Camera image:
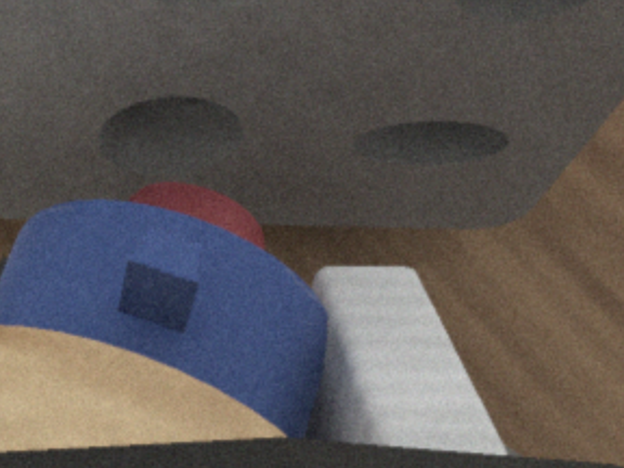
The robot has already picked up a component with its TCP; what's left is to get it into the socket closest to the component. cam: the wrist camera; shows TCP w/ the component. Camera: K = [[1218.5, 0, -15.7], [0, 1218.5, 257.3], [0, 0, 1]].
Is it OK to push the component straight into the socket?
No. Swing the component's rear end 20° right and 4° farther from the camera, pivoting on its leading end. Move the component 2 mm left and 4 mm farther from the camera. Then slide it straight in.
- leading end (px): [196, 223]
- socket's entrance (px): [170, 137]
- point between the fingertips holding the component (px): [84, 340]
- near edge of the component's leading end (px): [196, 185]
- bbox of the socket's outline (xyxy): [98, 96, 242, 174]
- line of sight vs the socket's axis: 57°
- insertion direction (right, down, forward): [0.02, -0.89, 0.46]
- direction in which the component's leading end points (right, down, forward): [0.38, -0.82, 0.43]
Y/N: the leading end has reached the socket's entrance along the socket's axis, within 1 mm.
no
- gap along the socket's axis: 11 mm
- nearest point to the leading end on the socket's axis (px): [176, 246]
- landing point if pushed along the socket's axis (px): [188, 112]
